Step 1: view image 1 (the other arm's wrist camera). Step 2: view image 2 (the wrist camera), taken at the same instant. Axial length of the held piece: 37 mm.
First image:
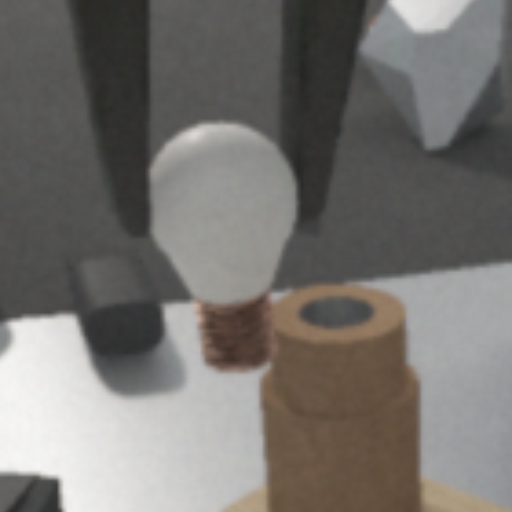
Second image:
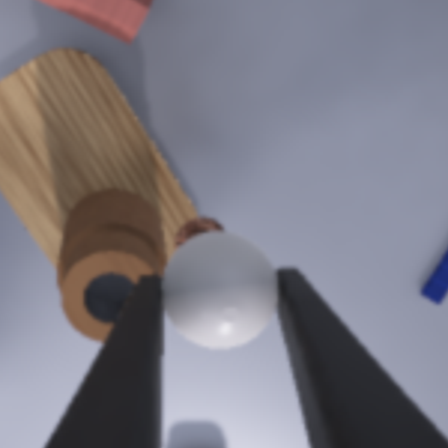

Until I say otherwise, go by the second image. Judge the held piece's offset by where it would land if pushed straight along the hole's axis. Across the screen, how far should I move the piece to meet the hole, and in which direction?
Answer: 21 mm to the left

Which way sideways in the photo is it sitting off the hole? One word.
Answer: right

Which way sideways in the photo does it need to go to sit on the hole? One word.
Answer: left

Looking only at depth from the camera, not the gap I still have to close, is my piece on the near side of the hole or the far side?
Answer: It's on the near side.

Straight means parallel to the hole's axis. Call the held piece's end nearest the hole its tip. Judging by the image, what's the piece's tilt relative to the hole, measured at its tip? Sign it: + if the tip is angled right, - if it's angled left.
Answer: -3°
